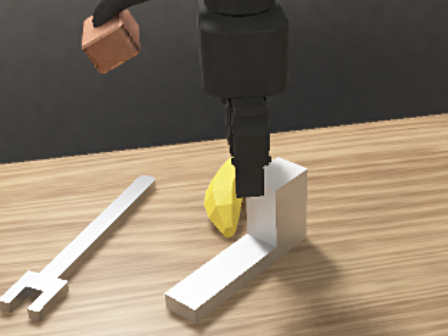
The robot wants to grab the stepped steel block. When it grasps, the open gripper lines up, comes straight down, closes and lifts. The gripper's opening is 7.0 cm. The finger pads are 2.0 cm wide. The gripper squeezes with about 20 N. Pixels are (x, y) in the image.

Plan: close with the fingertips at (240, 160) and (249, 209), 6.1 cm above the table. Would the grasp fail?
Yes.
